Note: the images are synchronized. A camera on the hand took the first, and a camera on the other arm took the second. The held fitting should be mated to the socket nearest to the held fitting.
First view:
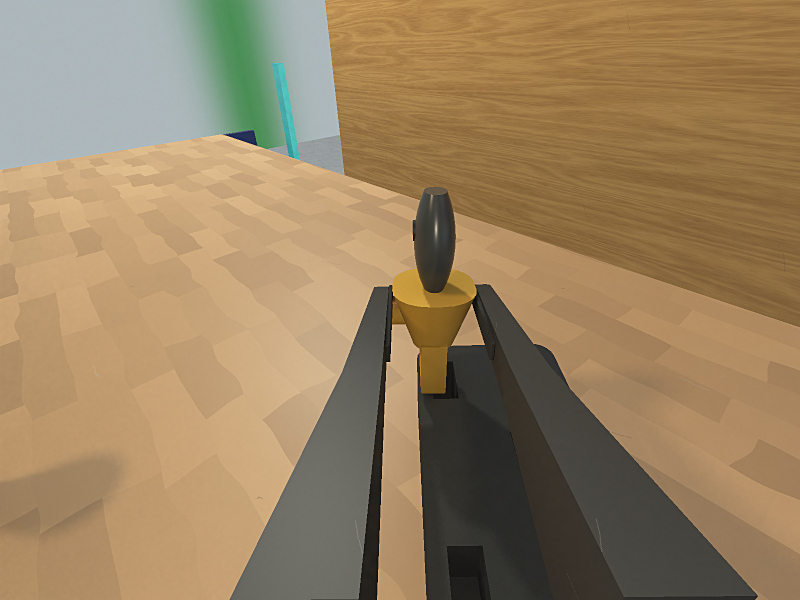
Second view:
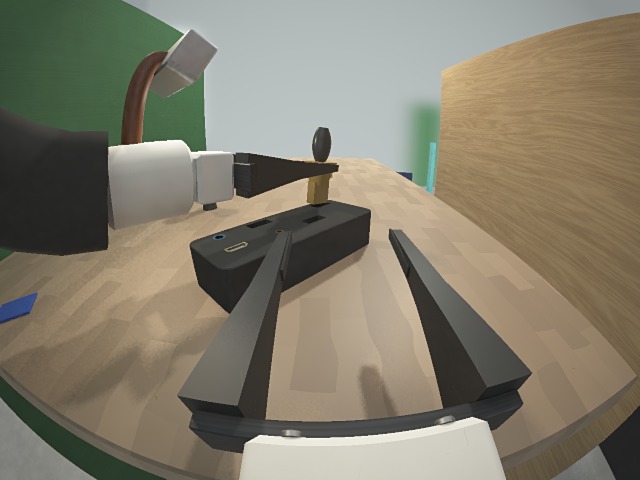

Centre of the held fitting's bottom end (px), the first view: x=431, y=377
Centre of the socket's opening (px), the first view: x=443, y=379
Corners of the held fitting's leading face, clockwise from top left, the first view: x=419, y=362, x=440, y=362, x=444, y=393, x=421, y=393
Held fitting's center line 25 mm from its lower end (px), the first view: x=432, y=325
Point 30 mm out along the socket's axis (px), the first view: x=445, y=320
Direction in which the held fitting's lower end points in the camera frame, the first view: [0.02, 0.89, 0.46]
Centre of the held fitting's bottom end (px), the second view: x=317, y=202
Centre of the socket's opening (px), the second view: x=320, y=204
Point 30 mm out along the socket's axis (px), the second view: x=320, y=175
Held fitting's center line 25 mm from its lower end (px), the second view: x=319, y=178
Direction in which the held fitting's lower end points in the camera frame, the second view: [-0.08, 0.94, 0.34]
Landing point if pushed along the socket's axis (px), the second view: x=317, y=203
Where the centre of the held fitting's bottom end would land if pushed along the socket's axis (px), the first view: x=431, y=379
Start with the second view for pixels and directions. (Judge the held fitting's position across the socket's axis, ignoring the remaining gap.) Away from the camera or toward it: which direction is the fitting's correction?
Toward the camera.
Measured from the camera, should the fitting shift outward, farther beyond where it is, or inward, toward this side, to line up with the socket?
Inward
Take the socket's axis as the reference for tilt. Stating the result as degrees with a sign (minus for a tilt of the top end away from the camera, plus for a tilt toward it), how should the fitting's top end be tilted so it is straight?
+4°
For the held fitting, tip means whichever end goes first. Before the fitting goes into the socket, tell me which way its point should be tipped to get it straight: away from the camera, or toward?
Away
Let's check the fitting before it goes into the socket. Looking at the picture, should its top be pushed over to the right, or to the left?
Left
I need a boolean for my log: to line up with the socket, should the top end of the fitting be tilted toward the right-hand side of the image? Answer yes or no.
no
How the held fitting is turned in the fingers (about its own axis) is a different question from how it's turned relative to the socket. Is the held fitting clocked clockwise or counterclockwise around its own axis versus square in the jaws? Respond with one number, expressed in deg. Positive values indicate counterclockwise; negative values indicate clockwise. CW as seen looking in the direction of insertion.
0
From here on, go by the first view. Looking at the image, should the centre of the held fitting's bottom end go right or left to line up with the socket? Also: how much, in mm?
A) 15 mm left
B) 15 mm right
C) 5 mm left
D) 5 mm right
D
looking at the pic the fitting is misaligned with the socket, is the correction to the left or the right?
to the right
